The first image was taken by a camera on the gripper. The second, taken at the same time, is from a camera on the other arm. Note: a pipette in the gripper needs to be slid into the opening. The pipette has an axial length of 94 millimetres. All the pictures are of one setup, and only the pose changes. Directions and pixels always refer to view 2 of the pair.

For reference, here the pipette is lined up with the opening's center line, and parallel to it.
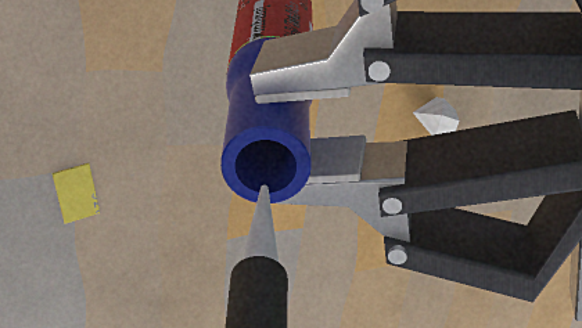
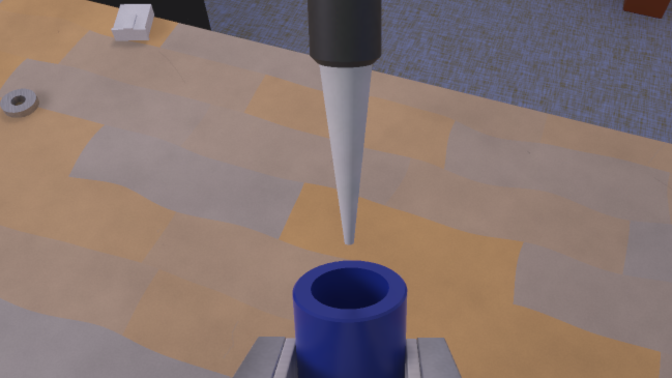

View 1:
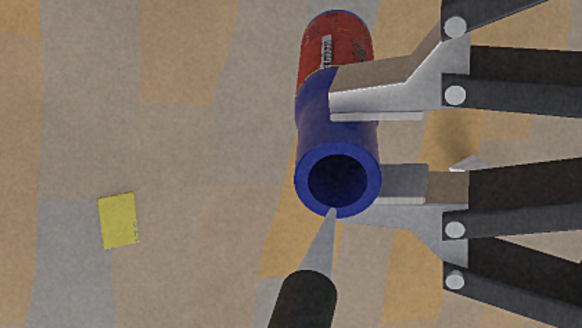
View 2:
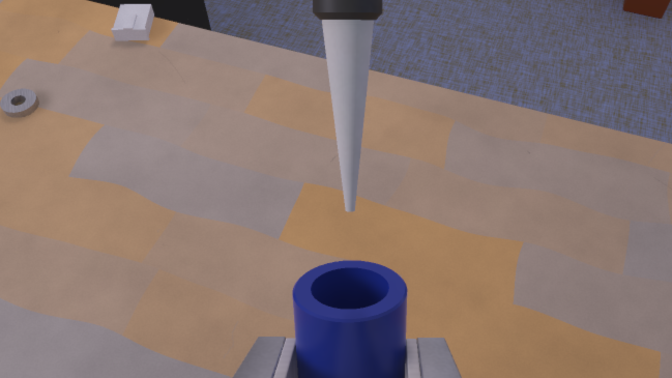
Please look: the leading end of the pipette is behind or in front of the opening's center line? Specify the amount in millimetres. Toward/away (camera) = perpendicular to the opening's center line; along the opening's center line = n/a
1.0 mm behind
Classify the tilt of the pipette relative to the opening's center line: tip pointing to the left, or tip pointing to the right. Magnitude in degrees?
0 degrees
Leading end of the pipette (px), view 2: (350, 210)
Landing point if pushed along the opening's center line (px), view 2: (351, 284)

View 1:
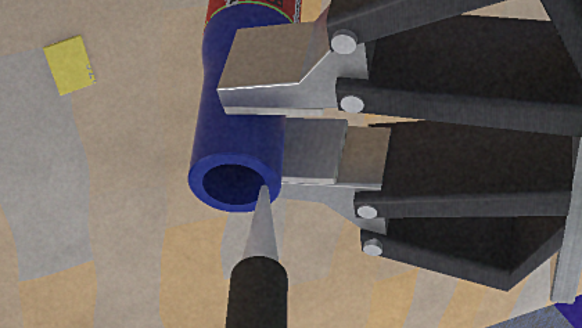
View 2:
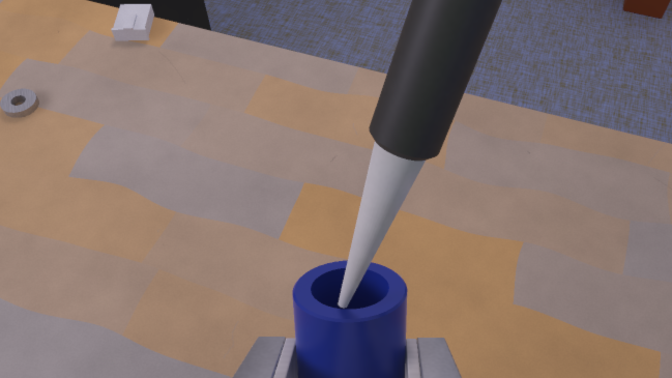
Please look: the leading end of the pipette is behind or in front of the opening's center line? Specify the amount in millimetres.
6.4 mm in front
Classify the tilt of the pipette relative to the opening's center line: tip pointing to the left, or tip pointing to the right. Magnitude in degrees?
17 degrees left
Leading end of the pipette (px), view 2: (342, 304)
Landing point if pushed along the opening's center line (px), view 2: (342, 308)

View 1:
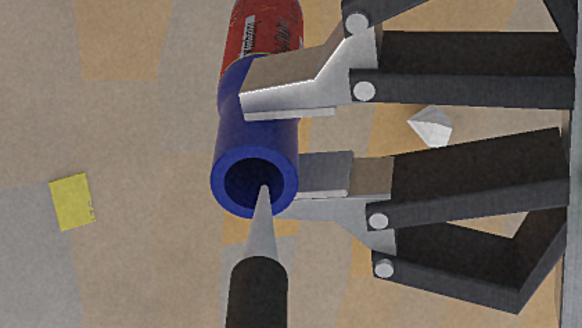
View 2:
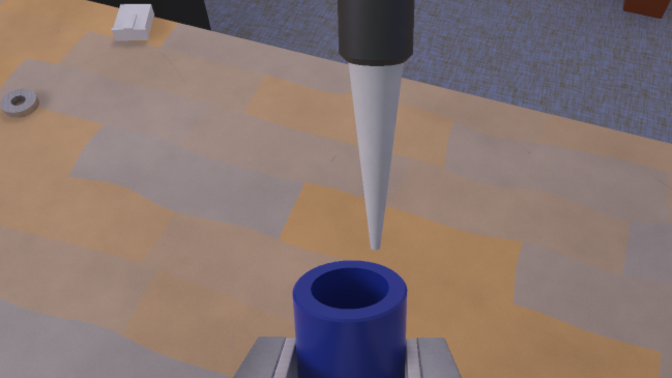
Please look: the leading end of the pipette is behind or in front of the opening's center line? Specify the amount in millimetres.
3.6 mm in front
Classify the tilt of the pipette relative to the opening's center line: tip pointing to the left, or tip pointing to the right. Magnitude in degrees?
0 degrees
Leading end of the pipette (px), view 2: (375, 247)
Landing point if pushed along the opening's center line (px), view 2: (375, 298)

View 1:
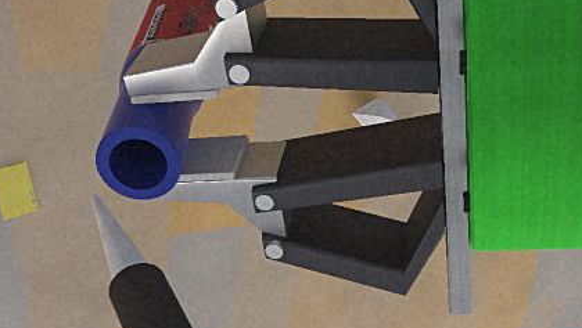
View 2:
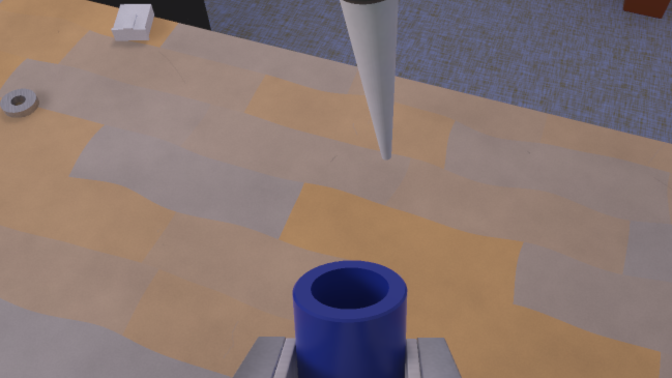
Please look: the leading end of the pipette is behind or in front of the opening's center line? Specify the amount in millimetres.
3.8 mm behind
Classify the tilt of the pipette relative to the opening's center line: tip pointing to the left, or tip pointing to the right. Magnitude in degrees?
6 degrees right
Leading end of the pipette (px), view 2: (386, 156)
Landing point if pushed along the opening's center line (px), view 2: (385, 276)

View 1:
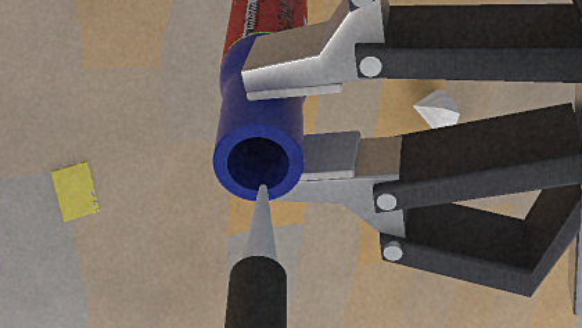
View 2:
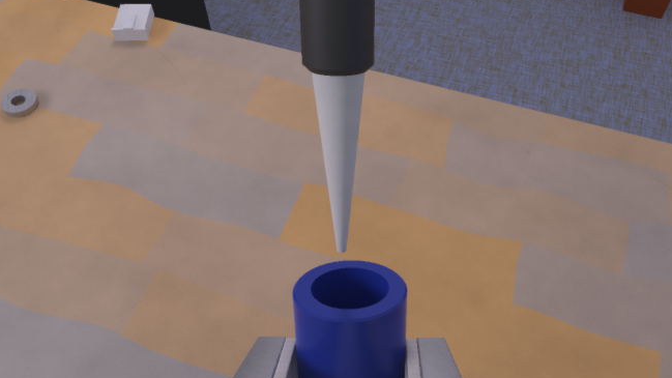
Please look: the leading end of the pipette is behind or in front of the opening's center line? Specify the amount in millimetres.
1.1 mm in front
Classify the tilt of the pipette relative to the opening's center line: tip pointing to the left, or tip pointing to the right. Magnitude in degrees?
0 degrees
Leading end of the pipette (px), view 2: (341, 250)
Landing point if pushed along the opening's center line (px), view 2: (342, 290)
